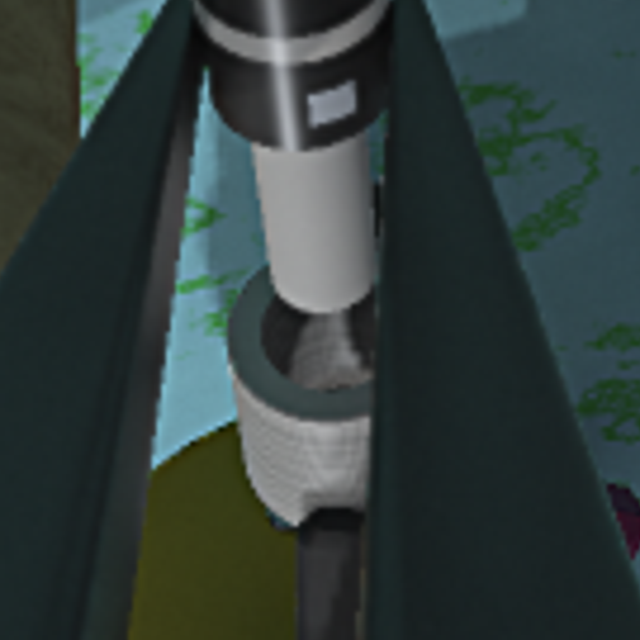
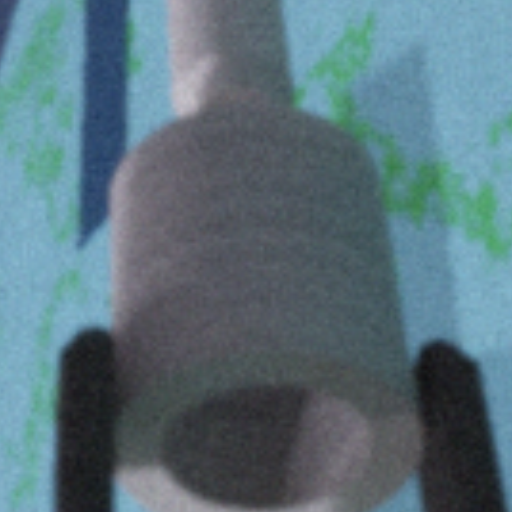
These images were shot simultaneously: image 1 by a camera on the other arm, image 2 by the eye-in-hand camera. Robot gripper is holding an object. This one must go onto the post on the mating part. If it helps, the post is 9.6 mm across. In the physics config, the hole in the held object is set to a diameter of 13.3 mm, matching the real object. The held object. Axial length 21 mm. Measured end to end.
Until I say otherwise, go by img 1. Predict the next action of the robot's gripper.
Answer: It's lined up and straight, so guide it straight on.
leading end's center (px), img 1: (331, 328)
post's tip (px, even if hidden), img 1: (325, 278)
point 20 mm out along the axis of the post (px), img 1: (338, 392)
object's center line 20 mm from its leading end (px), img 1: (341, 437)
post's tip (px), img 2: (235, 115)
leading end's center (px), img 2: (245, 197)
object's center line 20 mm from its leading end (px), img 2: (264, 432)
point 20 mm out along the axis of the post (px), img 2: (256, 322)
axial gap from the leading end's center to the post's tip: 0.86 cm
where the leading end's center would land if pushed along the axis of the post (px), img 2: (237, 115)
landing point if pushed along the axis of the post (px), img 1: (325, 277)
